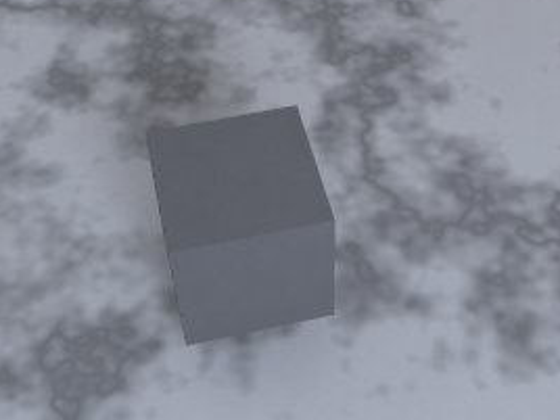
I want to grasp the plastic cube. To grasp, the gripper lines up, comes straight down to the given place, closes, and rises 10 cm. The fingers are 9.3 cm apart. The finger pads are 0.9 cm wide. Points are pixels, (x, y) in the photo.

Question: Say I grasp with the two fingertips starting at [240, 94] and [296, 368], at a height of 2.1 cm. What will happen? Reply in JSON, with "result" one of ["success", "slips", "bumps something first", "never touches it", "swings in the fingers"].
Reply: {"result": "success"}
